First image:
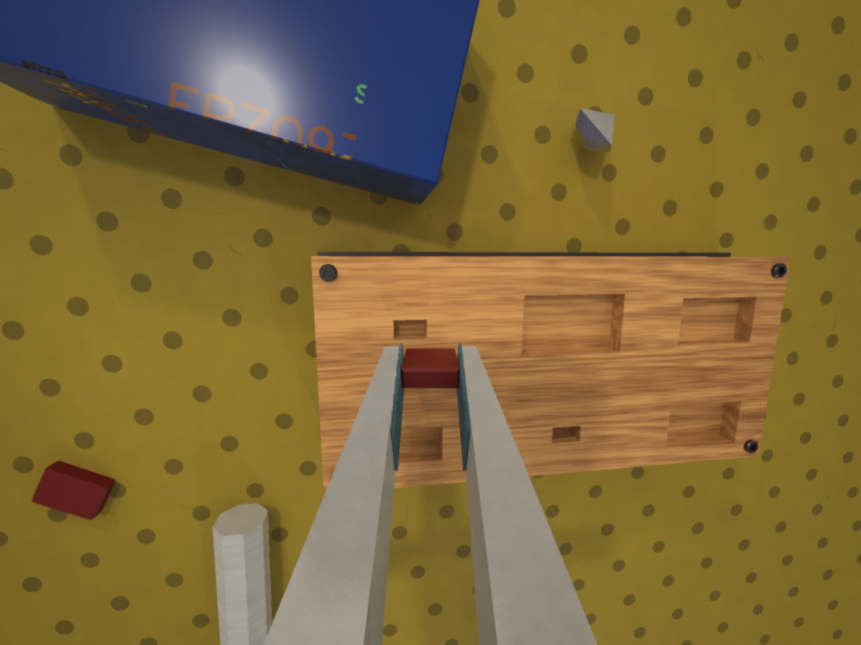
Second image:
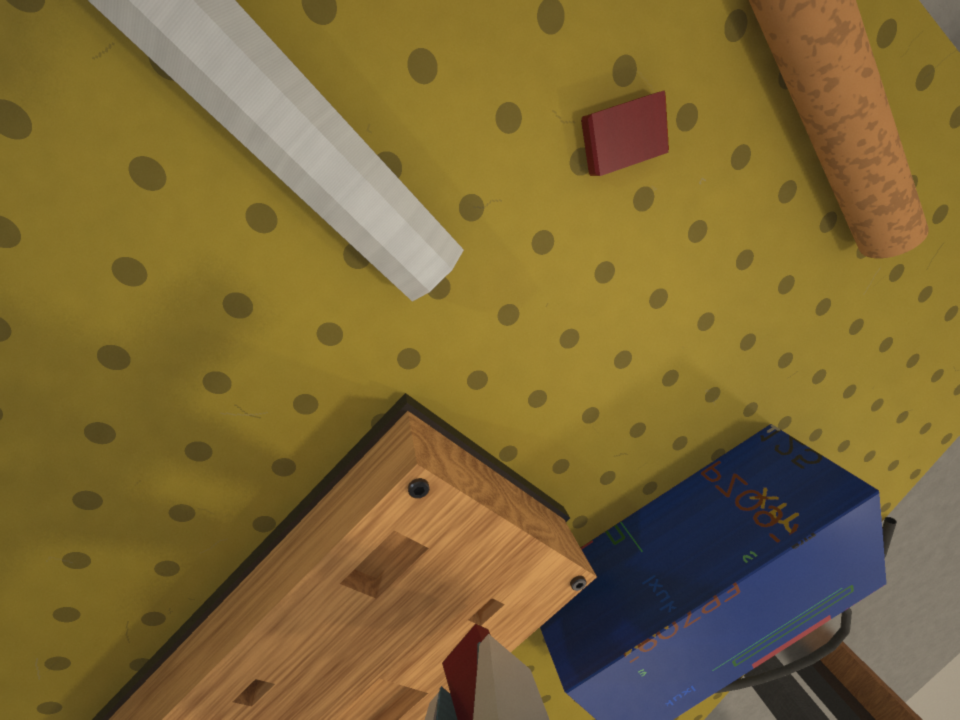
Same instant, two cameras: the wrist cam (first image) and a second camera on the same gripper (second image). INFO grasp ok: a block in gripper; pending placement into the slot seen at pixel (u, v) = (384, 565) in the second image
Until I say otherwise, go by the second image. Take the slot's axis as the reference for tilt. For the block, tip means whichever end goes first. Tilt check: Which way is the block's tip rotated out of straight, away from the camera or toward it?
The tip is rotated 5.5° away from the camera.
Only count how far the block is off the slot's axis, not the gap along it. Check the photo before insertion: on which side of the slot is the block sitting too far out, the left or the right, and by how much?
The right, 20.7 mm
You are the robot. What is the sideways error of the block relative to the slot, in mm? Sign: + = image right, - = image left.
+20.7 mm
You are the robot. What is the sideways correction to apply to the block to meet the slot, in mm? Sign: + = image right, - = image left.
-20.7 mm
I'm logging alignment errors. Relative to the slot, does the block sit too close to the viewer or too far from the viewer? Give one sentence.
It sits too far from the viewer.
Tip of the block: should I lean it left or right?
Right.
